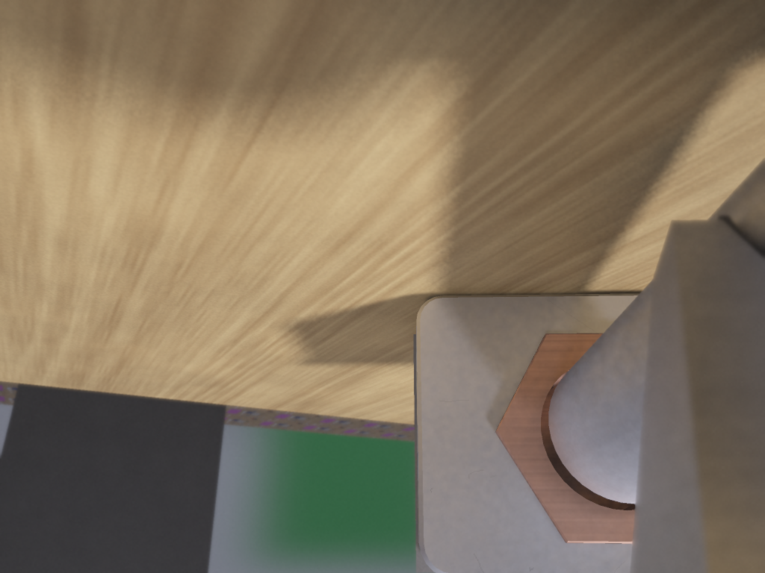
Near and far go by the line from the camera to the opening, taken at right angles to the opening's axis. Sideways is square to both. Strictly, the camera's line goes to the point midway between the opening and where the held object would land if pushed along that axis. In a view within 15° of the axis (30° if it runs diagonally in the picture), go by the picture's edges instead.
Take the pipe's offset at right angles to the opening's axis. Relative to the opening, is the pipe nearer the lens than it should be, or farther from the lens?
Nearer

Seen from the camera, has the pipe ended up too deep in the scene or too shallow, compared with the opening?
Too shallow

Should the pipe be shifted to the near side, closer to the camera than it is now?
No
